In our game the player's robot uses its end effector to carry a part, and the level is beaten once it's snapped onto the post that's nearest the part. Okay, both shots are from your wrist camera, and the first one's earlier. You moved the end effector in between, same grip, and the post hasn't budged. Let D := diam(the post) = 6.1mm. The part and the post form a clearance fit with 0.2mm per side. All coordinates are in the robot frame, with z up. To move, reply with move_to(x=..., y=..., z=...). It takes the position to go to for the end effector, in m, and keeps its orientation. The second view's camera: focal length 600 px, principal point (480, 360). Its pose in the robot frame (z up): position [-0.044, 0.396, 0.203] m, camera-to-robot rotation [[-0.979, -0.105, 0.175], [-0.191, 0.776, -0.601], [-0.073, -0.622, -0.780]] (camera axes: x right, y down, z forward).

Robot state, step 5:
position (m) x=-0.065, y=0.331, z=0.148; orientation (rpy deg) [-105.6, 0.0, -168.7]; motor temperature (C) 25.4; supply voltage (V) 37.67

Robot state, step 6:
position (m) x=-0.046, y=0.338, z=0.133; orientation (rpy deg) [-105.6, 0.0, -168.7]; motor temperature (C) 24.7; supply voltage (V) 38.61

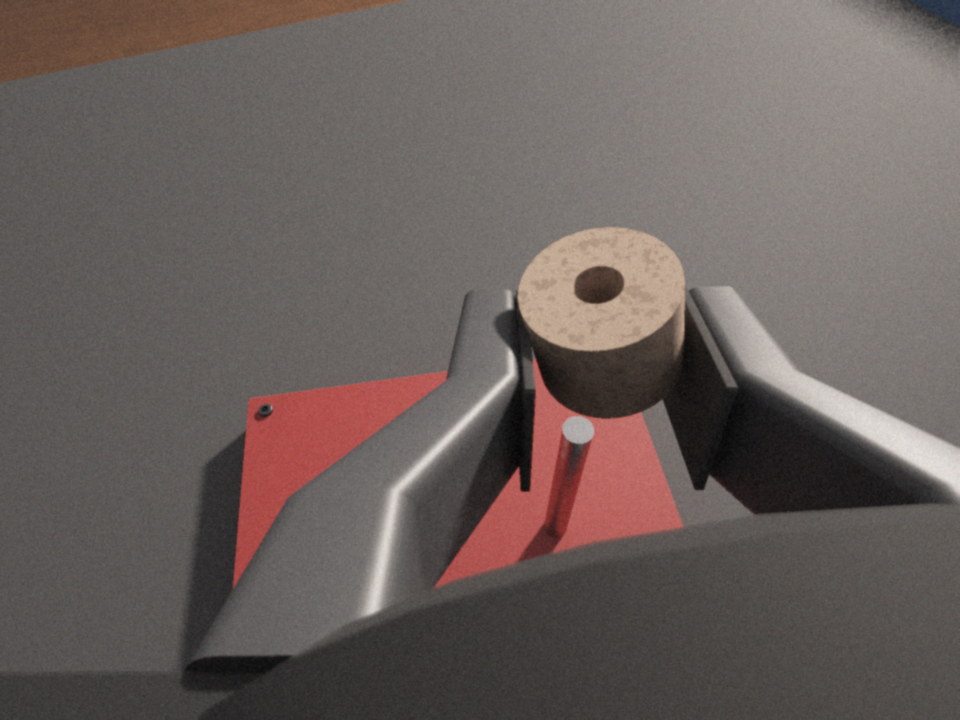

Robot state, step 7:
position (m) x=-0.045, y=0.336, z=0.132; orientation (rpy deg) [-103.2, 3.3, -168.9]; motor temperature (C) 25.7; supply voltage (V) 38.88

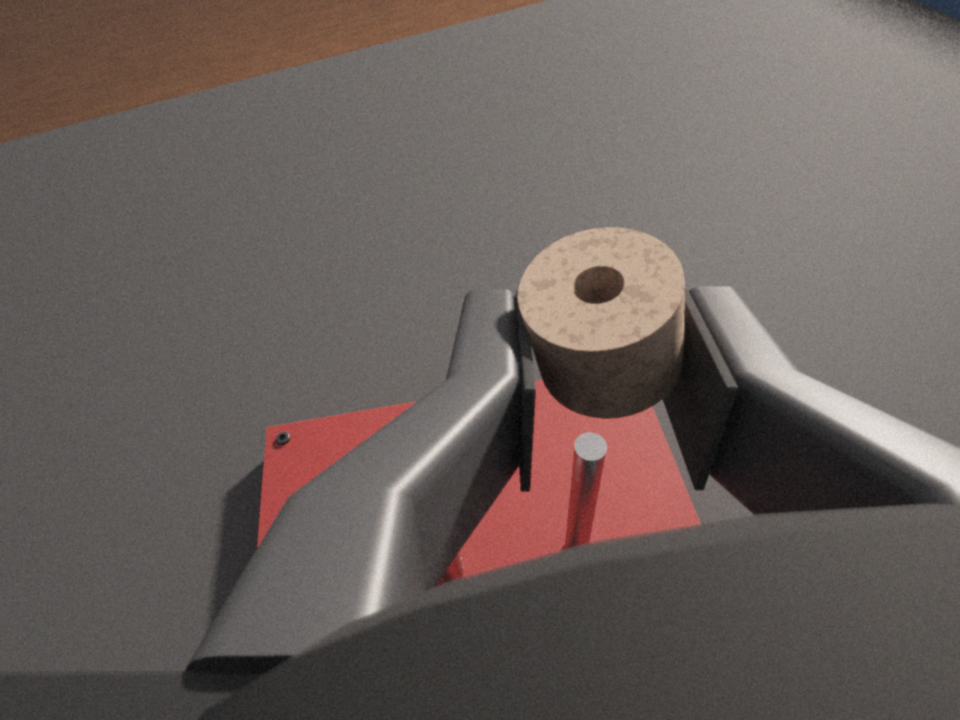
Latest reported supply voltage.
38.88 V
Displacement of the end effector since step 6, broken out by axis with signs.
x=0.001, y=-0.002, z=-0.001
